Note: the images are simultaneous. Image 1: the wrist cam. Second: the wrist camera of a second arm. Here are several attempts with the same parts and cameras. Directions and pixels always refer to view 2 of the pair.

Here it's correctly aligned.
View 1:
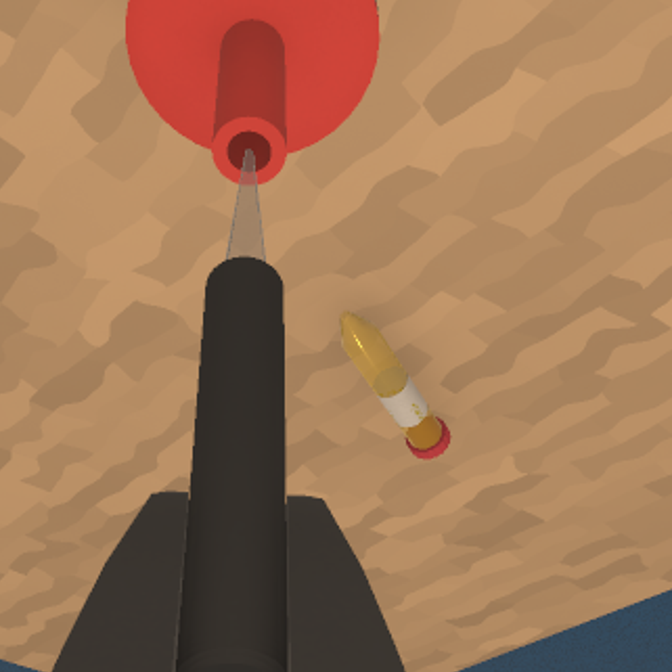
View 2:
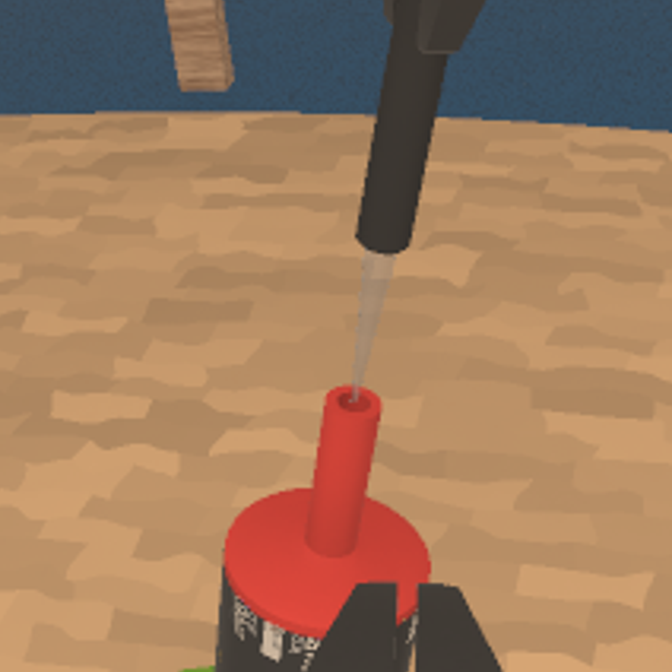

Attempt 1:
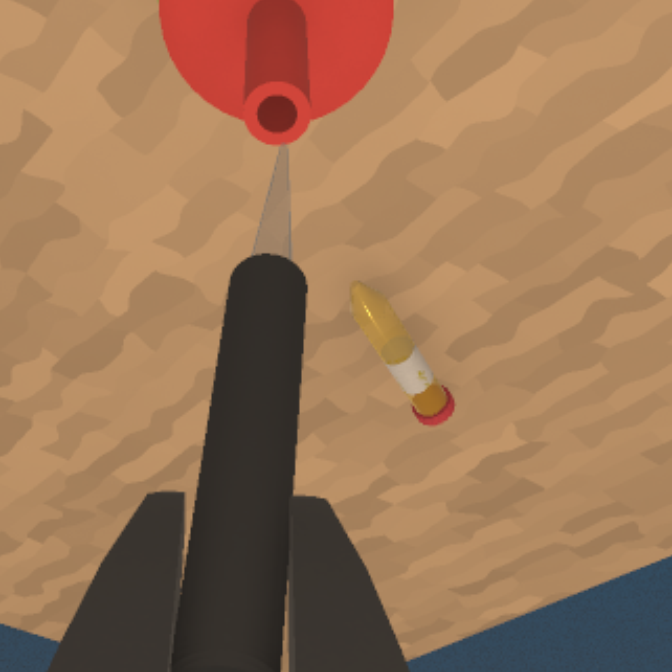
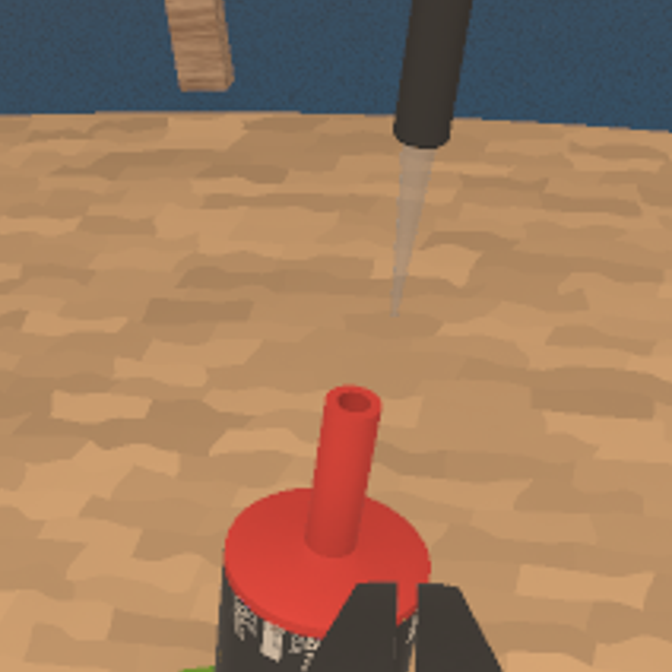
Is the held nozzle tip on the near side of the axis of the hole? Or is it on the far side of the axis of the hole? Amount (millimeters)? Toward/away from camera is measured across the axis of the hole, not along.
1.7 mm to the far side
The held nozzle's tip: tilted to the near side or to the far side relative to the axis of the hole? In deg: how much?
3° to the near side
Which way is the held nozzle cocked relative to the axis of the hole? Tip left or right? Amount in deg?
2° right
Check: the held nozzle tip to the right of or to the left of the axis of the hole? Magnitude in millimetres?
4.9 mm right
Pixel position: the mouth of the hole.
(353, 402)
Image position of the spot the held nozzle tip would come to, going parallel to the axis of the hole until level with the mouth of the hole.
(377, 401)

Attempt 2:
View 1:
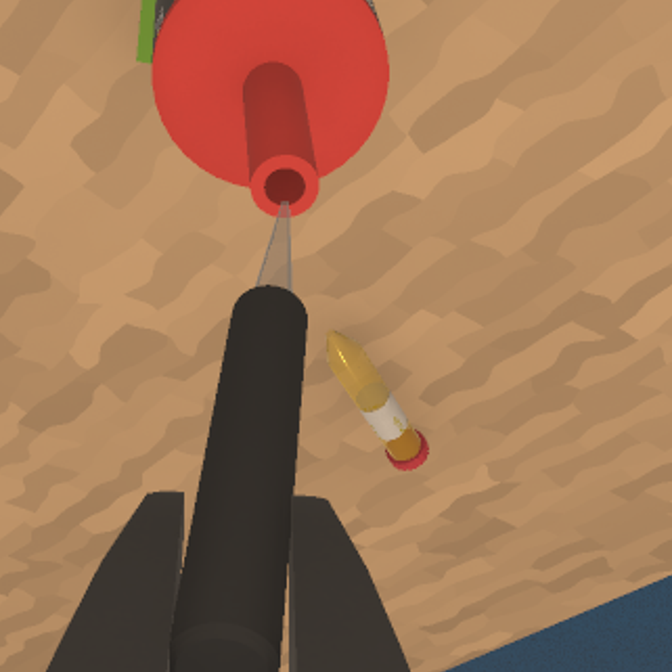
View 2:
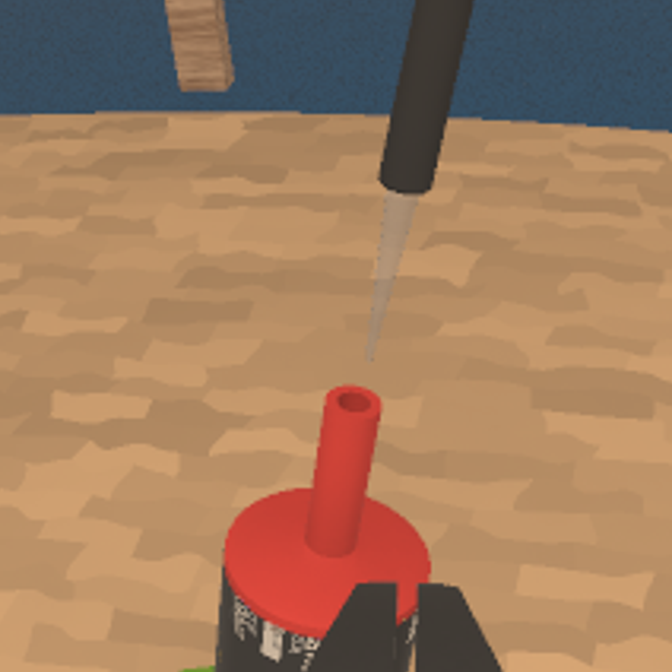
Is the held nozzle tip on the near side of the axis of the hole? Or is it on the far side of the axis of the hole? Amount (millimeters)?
1.5 mm to the far side
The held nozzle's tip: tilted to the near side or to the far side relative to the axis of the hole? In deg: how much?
9° to the near side
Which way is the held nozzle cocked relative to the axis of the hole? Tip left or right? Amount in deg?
1° left
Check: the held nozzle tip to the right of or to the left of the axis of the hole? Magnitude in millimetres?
1.5 mm right
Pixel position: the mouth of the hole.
(353, 402)
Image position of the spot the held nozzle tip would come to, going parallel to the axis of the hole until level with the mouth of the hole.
(361, 399)

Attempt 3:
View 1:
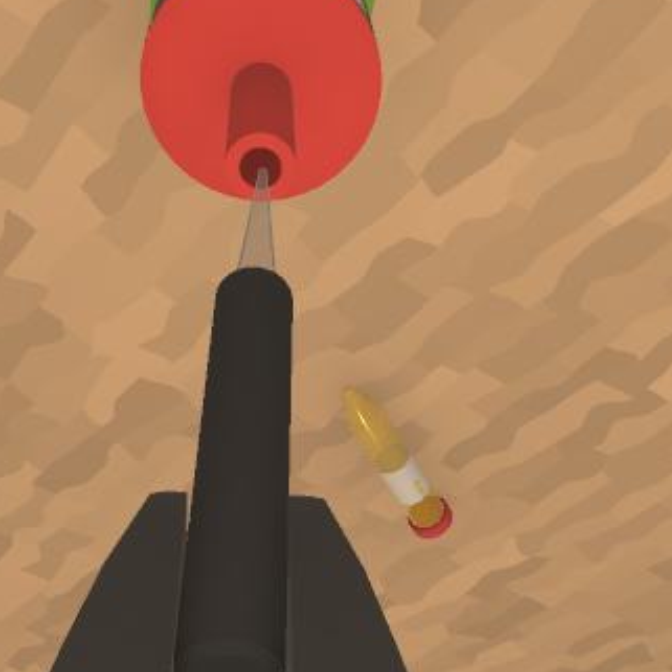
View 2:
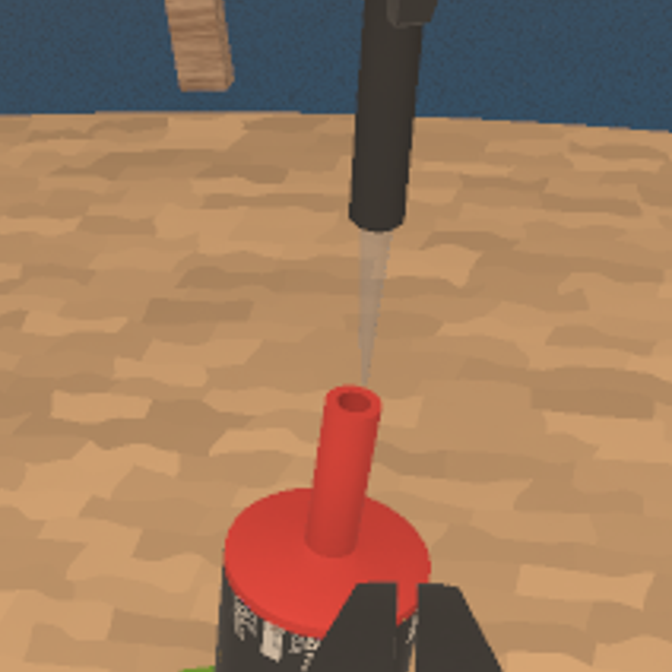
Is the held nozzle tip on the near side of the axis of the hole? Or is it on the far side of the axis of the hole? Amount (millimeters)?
0.3 mm to the far side
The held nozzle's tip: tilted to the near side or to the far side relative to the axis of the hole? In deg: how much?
1° to the far side
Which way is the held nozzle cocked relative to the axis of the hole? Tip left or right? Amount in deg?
5° right
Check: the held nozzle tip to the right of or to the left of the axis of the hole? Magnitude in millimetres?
1.4 mm right
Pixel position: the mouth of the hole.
(353, 402)
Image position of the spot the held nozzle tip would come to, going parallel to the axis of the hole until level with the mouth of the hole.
(360, 402)

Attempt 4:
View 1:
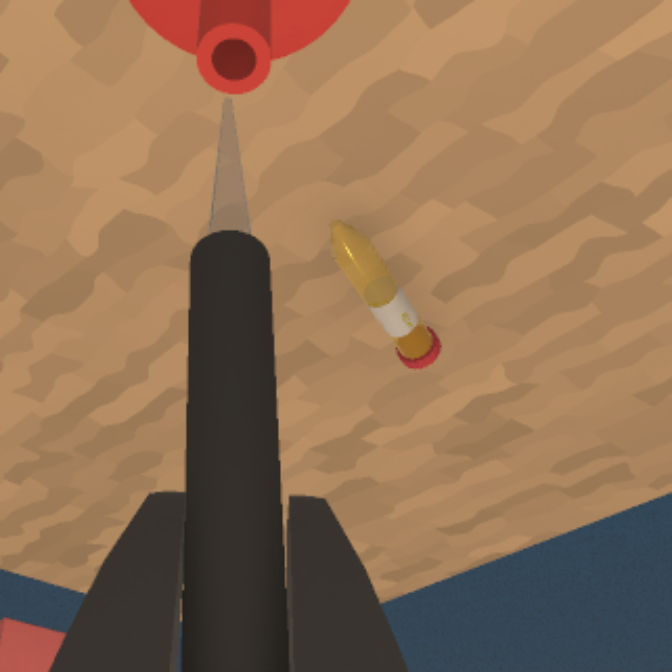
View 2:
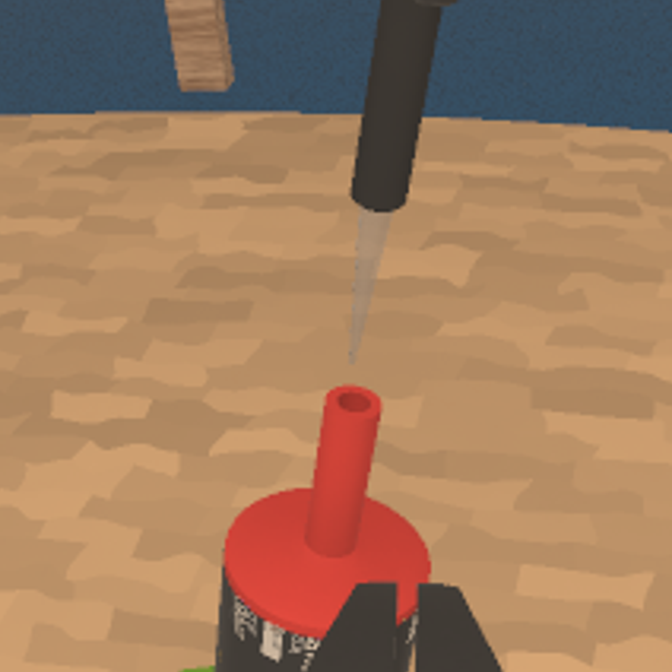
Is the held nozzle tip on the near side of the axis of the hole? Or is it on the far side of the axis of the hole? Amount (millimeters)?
0.1 mm to the near side
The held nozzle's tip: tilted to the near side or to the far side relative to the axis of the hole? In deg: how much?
2° to the far side
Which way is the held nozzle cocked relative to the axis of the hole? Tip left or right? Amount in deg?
1° right
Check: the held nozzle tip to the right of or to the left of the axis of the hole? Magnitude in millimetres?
1.8 mm left
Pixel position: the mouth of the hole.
(353, 402)
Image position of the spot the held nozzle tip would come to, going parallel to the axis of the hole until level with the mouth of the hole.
(345, 401)
